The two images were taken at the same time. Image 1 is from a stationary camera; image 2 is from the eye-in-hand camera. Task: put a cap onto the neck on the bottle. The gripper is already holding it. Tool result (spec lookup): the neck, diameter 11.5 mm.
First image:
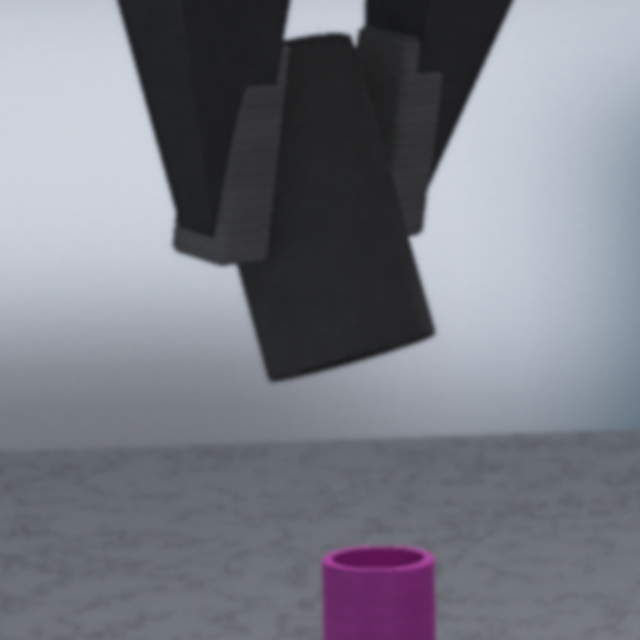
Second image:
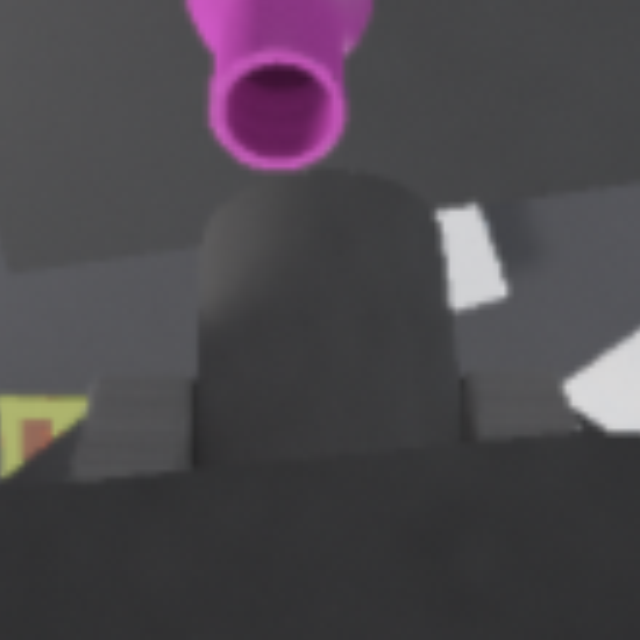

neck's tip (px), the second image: (278, 112)
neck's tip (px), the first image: (378, 557)
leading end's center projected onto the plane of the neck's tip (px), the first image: (356, 564)
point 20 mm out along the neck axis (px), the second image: (275, 241)
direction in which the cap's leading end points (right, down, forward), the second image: [-0.04, -0.70, 0.71]
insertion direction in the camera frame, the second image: [-0.03, -0.43, 0.90]
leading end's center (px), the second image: (323, 245)
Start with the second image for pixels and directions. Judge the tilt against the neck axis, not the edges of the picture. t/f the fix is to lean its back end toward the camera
true
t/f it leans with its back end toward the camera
false
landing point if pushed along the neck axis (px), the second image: (319, 110)
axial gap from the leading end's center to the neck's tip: 20.8 mm
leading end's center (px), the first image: (353, 359)
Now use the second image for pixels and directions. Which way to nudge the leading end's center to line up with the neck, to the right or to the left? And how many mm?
3.5 mm left
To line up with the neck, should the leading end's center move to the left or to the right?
left
